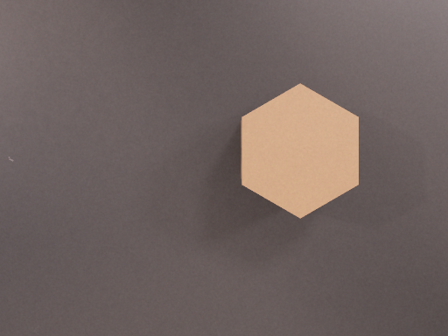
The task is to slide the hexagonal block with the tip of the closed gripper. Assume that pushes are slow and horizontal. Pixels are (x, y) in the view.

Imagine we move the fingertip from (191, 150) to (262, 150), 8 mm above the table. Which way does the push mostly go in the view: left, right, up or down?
right

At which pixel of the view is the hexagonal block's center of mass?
(294, 150)

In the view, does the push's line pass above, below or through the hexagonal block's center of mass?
Through it

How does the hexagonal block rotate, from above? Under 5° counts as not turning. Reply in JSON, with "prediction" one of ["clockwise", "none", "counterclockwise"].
{"prediction": "none"}
